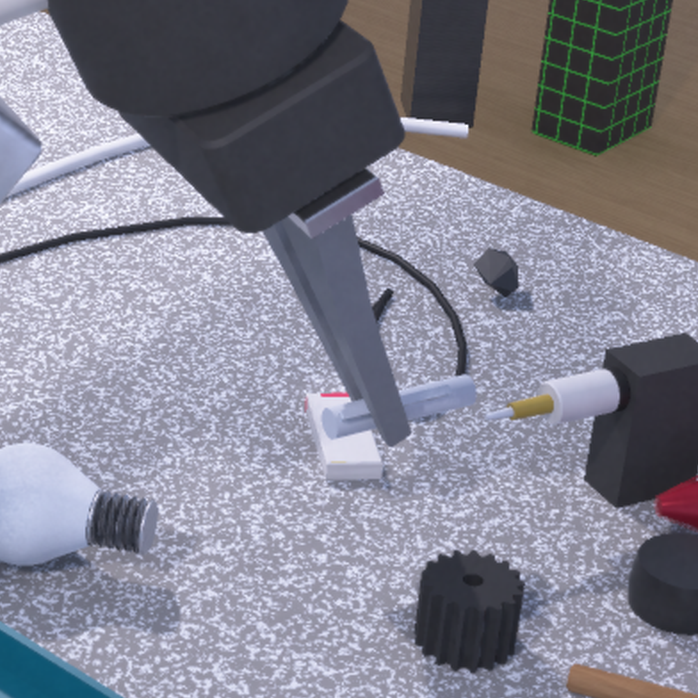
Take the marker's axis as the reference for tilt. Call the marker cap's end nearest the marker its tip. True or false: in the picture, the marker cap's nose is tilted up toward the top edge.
True

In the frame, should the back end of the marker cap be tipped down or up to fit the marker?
up

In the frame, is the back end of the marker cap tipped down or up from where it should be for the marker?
down

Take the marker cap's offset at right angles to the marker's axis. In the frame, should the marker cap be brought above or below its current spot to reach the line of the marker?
Below

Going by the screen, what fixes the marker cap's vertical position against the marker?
Bring it lower

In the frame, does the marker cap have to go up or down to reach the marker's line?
It has to go down in the frame.

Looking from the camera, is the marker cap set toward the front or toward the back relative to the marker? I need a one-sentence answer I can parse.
It is set toward the back.

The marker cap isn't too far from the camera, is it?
Yes, it is.

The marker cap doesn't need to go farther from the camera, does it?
No, it doesn't.
